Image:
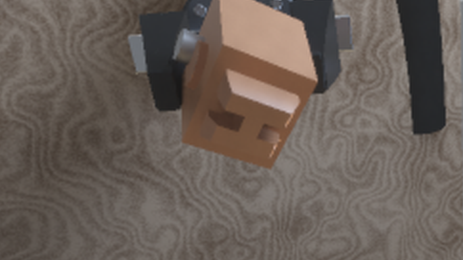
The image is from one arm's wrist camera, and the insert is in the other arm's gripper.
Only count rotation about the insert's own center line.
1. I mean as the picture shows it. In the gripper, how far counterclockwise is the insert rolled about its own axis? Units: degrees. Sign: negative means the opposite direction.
-31
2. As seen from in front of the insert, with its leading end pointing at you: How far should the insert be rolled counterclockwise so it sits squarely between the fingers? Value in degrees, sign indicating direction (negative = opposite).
31
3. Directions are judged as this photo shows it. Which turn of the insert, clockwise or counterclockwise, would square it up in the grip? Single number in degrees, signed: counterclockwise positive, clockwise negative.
31
